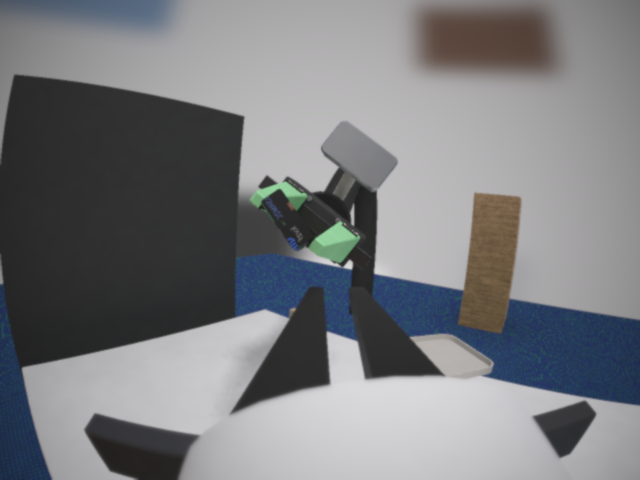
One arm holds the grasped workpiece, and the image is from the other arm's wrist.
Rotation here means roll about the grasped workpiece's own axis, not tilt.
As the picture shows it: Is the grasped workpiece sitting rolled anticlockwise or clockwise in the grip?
Clockwise
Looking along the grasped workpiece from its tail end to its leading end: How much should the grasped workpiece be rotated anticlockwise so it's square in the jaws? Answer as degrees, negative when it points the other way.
-16.6
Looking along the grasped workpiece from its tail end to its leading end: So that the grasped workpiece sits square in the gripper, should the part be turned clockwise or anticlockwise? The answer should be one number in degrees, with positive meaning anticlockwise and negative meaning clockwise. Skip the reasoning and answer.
-16.6
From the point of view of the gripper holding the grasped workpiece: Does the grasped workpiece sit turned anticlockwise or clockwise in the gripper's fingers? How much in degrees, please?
Anticlockwise, 16.6°
